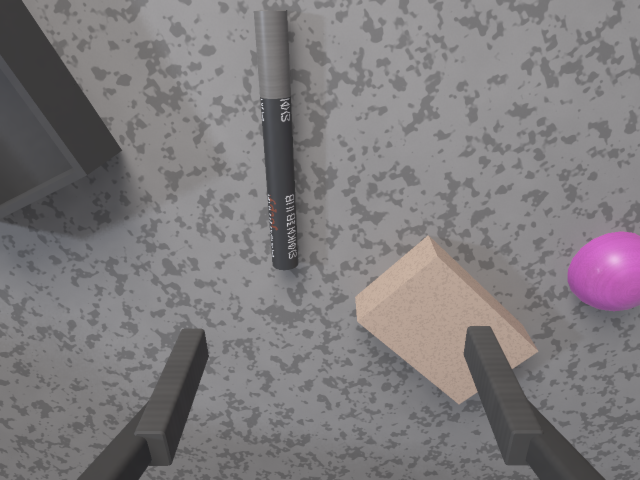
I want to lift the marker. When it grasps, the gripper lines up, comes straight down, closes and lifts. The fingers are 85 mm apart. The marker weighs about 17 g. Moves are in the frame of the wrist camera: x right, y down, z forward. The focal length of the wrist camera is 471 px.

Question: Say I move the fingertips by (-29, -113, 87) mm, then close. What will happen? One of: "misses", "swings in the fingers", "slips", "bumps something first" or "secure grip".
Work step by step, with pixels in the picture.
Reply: Open fingertips: (191, 88) and (355, 84)
Their height above the table: 8 mm
Way in: clear.
The fingers overlap it by 8 mm from their tips.
Width at the pads: 15 mm
Once gripped, the pads press on it about 5° from head-on.
Weight: about 17 g
Center of mass: (278, 151), 35 mm horizontally from the middle of where it's gripped
The pads can hold that.
Answer: secure grip

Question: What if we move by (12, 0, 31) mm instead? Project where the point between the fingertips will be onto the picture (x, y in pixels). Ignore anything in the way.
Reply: (361, 325)

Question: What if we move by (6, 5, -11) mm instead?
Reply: (355, 366)

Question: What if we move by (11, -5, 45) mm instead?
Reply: (357, 306)

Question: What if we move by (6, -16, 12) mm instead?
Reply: (351, 288)

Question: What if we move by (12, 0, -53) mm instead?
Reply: (397, 395)

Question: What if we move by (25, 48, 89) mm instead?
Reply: (377, 397)

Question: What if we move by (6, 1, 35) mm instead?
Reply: (347, 325)
